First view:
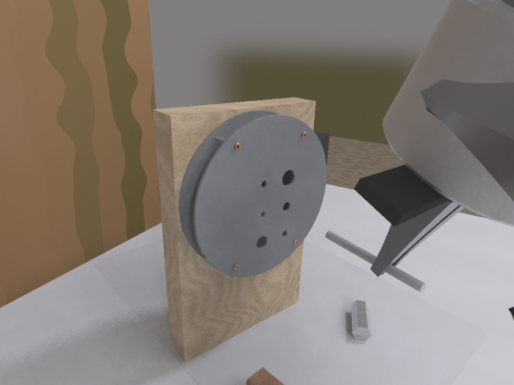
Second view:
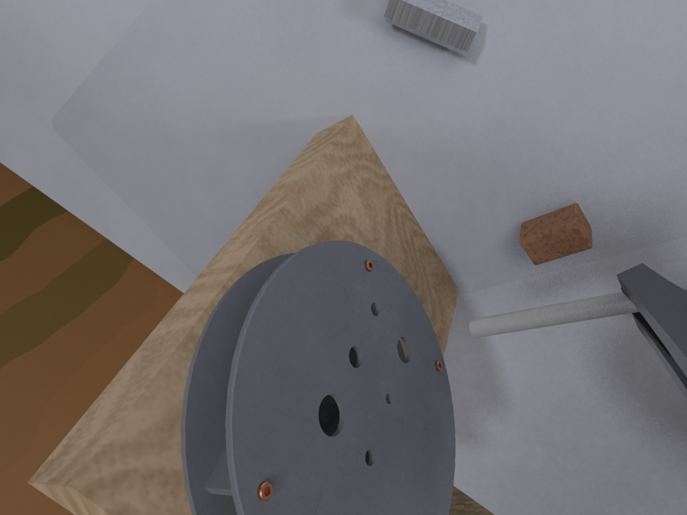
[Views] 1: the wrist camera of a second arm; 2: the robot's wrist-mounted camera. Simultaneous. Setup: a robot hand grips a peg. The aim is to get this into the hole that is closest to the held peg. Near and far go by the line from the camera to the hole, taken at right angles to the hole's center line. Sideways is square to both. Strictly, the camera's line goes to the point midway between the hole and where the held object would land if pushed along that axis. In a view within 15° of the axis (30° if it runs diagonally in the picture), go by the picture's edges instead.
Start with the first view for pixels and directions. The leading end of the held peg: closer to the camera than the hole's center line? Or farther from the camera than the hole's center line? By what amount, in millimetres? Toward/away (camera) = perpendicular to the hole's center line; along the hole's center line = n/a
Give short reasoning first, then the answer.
The first view: tip at (328, 234), hole at (286, 206)
The second view: tip at (473, 328), hole at (355, 357)
Let g be the gap along the axis, d the offset away from the first view's camera, and s the offset downward in the first view
s ≈ 4.1 mm
In the first view it looks 32.5 mm out along the axis: 0.76 g + 0.65 d - 0.01 s = 32.5
In the second view it looks -3.3 mm across the axis (down is positive): -0.98 d - 0.21 s = -3.3
Solving: g = 40.7 mm, d = 2.5 mm
Answer: farther, 2.5 mm
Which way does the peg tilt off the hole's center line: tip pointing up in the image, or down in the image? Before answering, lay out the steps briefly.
Tip at (328, 234)
50 mm back along its center line: (395, 272)
If it were straight, that would be at (396, 269)
The difference has a component of 3.0 px down in the image
At about 1.78 px/mm, that's 3.0 / 1.78 = 1.7 mm
Its back end leans asin(1.7 / 50) = 2° that way, so its tip points up in the image
Answer: up
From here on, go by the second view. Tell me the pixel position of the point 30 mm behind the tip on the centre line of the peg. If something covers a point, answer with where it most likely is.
(584, 309)
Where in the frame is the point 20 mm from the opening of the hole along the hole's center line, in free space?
(407, 349)
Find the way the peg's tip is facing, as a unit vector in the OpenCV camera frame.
[-0.80, 0.25, 0.55]
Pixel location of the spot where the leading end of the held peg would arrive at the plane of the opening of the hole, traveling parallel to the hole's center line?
(360, 346)
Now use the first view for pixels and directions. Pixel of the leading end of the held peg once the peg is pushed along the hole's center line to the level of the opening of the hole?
(286, 212)
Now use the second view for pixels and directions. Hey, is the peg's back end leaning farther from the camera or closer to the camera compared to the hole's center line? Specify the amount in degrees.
farther, 2 degrees
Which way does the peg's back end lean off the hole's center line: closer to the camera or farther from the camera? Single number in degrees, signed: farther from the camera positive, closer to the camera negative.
2
